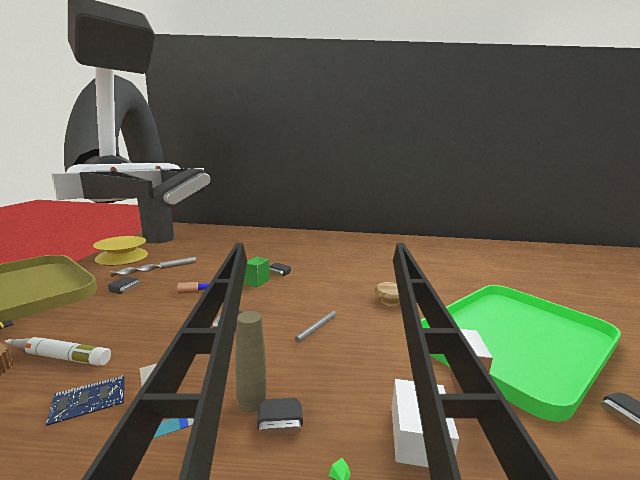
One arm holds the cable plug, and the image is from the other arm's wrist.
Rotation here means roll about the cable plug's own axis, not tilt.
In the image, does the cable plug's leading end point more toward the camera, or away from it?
Toward
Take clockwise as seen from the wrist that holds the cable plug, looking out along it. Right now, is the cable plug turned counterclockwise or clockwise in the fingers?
Clockwise
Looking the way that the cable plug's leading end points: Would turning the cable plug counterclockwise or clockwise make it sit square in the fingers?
Counterclockwise
